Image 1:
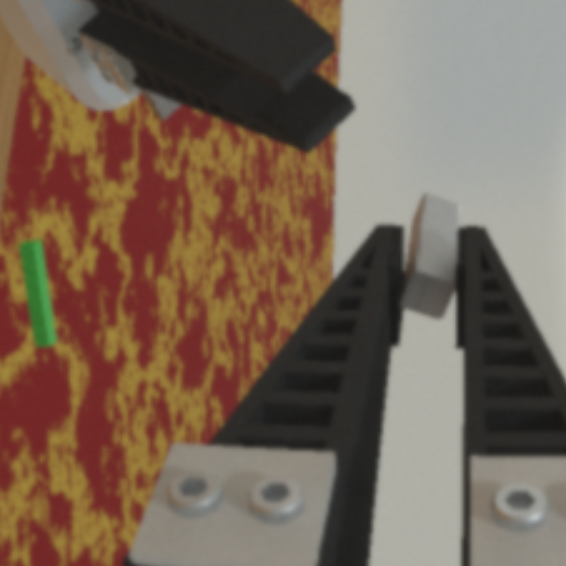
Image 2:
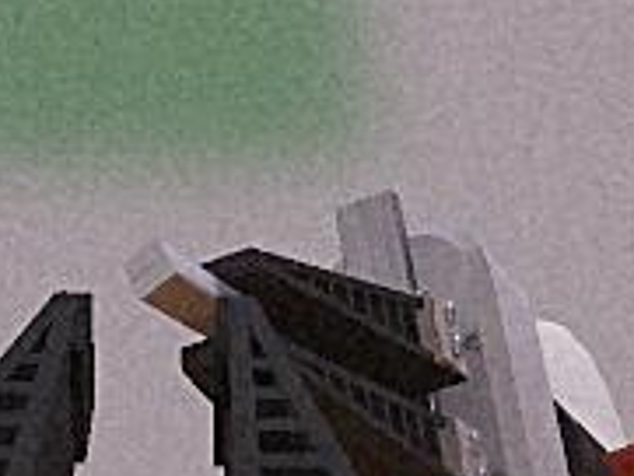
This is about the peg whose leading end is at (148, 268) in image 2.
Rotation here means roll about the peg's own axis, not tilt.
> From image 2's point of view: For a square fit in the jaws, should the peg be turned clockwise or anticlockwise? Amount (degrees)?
Clockwise, 20°
